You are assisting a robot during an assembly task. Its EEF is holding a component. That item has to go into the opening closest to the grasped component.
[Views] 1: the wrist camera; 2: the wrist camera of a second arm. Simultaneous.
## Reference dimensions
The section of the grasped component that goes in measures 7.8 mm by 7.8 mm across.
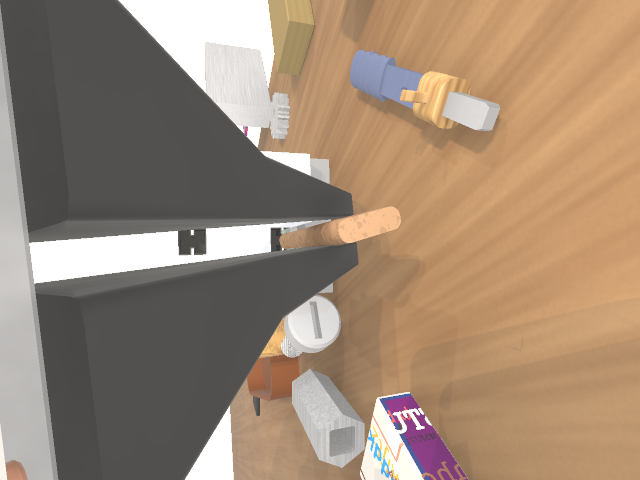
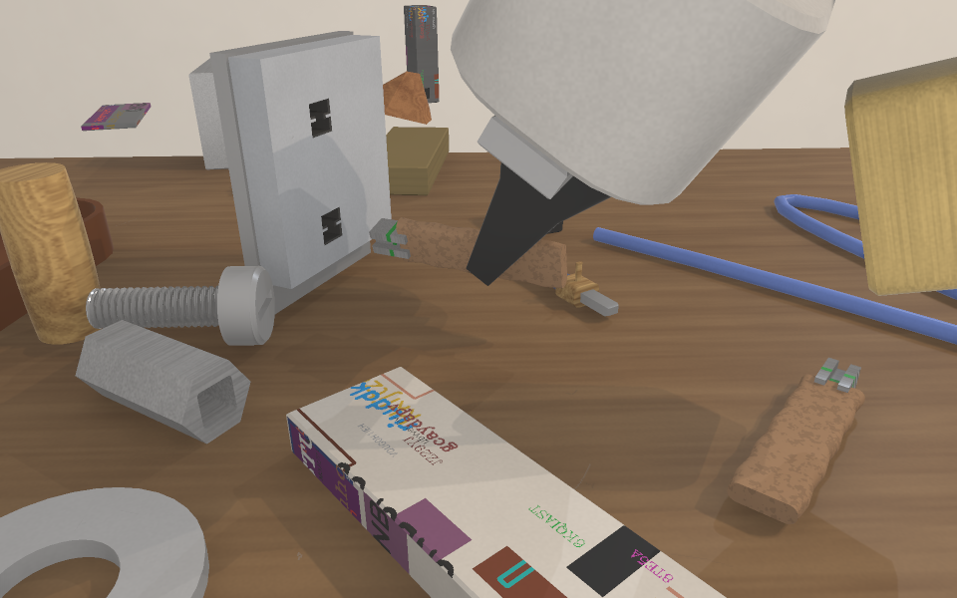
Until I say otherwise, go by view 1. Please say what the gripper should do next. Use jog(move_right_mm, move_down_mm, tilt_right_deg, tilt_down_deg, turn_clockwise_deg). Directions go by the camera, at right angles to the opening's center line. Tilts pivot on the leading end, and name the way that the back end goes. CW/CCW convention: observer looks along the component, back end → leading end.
jog(-0.5, 0.0, 0, 1, 14)

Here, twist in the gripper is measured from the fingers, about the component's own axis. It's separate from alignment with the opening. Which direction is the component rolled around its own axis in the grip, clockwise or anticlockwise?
anticlockwise
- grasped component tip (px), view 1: (294,238)
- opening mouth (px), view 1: (282,239)
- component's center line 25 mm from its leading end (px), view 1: (315,234)
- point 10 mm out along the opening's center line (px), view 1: (288,238)
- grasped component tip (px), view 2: (377,235)
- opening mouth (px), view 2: (332,226)
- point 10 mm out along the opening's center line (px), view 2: (358,230)
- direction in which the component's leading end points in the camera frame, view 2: [-0.91, -0.18, 0.37]
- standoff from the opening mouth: 17 mm
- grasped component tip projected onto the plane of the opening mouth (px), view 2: (332,227)
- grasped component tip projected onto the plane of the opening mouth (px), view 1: (284,239)
